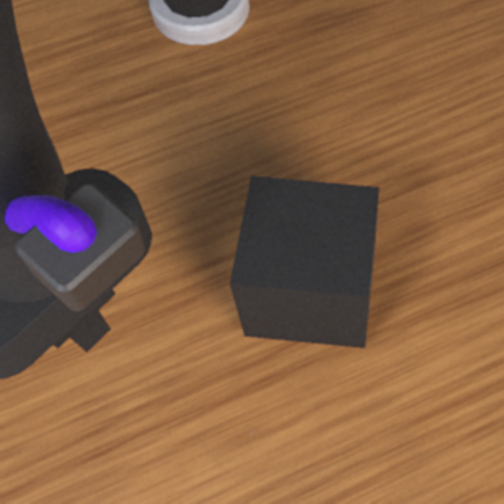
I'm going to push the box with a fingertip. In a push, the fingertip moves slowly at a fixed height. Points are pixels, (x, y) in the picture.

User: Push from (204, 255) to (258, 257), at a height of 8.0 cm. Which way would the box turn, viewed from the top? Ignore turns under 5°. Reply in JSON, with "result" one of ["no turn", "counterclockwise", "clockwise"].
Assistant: {"result": "counterclockwise"}

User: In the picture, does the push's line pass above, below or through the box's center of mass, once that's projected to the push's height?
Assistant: Below it

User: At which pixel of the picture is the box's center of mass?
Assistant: (309, 264)
